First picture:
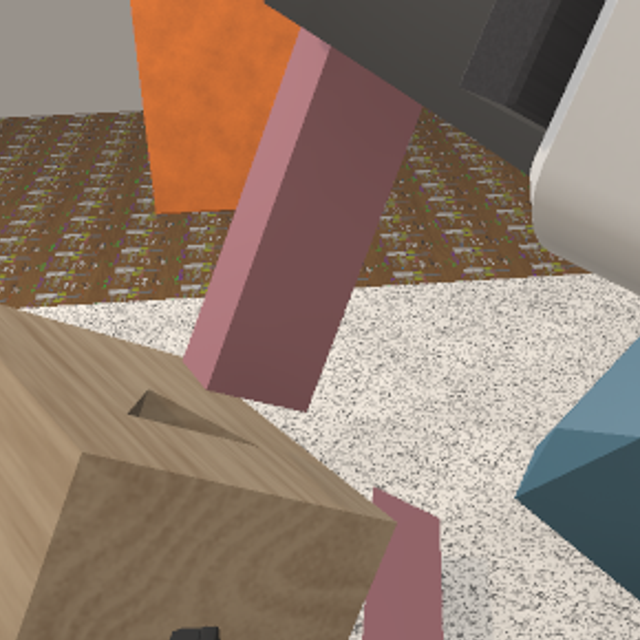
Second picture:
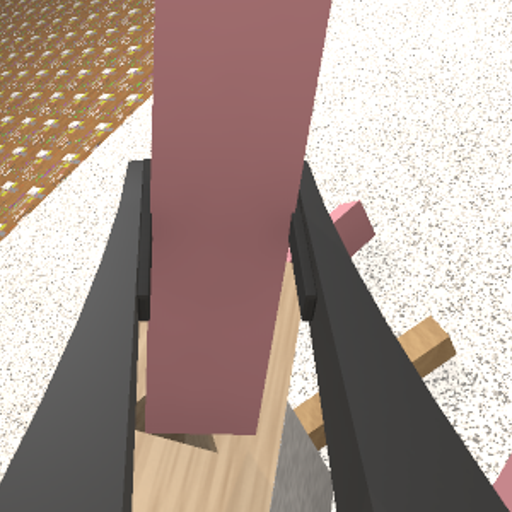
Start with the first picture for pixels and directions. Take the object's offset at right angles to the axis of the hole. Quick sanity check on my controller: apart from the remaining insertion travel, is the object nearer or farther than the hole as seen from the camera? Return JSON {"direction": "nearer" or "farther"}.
{"direction": "farther"}

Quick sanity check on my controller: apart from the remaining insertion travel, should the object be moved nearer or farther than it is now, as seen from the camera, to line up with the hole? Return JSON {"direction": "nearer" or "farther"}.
{"direction": "nearer"}

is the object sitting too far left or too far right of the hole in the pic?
too far right

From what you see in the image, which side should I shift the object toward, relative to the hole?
The left

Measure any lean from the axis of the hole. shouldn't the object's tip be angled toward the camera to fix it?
no

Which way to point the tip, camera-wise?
Away from the camera.
